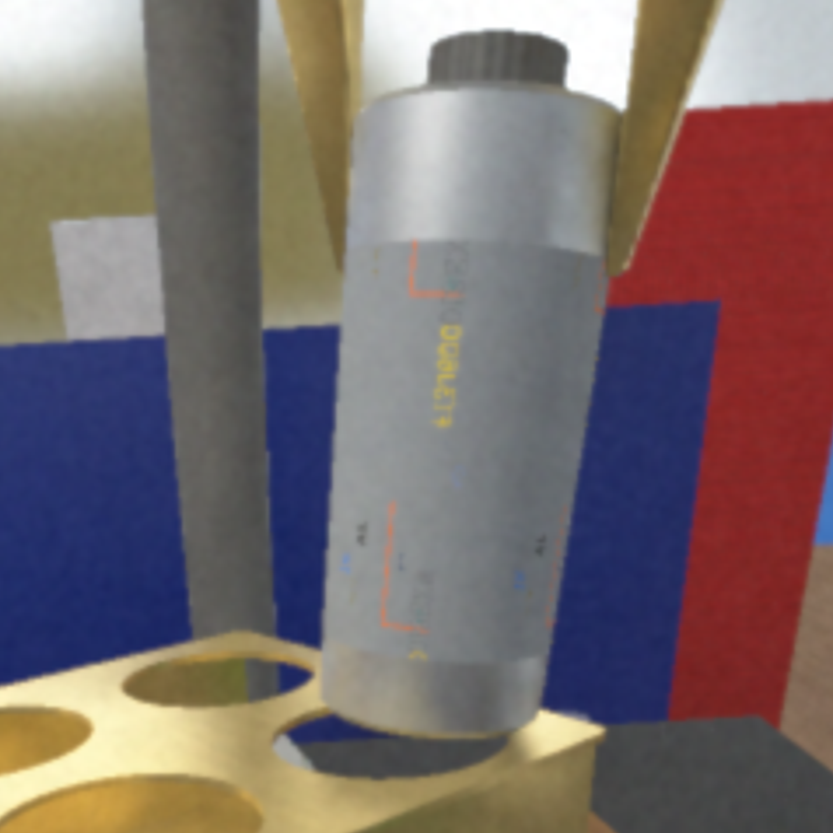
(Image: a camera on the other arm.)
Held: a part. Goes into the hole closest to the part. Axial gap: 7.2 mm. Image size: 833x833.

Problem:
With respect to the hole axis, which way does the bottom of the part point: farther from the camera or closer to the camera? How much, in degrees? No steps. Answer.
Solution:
closer, 3 degrees
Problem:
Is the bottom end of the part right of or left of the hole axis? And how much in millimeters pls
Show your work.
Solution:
Bottom at (427, 708), hole at (389, 734)
Gap along the axis ≈ 7.2 mm
Pushed straight in, it lands at (427, 731)
Its miss has a component of 38.2 px right
Scale that way ≈ 3.41 px/mm
Offset = 38.2 / 3.41 = 11.2 mm
Answer: right, 11.2 mm
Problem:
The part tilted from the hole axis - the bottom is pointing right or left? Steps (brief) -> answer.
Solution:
Bottom at (427, 708)
50 mm back along its center line: (447, 525)
If it were straight, that would be at (428, 526)
The difference has a component of 19.1 px right
At about 3.77 px/mm, that's 19.1 / 3.77 = 5.1 mm
Its top leans asin(5.1 / 50) = 6° that way, so its bottom points left
Answer: left
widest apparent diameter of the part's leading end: 205 px
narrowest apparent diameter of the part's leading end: 54 px
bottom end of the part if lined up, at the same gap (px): (389, 711)
